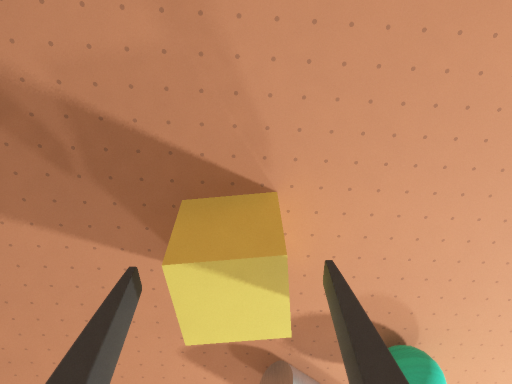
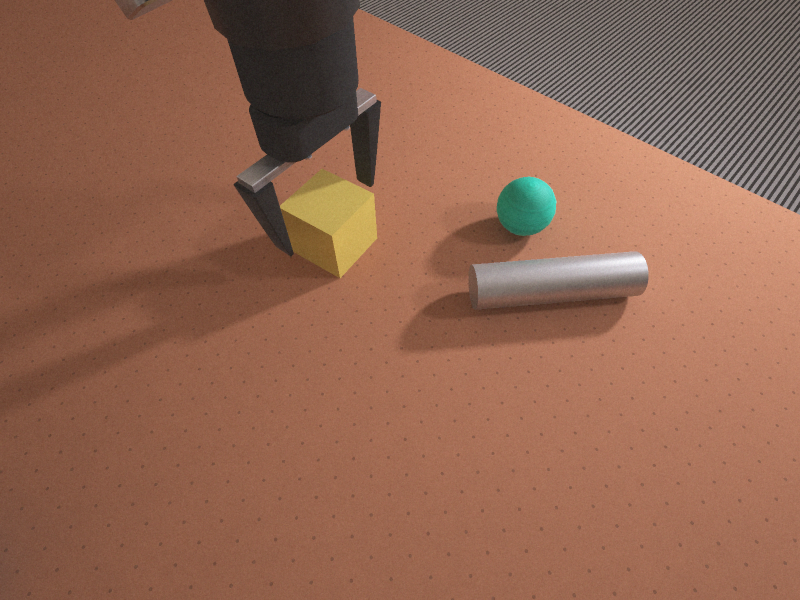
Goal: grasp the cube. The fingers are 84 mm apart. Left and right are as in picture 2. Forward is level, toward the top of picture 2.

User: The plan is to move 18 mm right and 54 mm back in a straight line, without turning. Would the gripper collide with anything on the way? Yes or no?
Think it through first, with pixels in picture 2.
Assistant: Path of the gripper's tip: (327, 215) to (347, 273)
Height above the table: 32 mm to 32 mm
After 29 mm, a finger hits the cube at (373, 193).
Answer: Yes
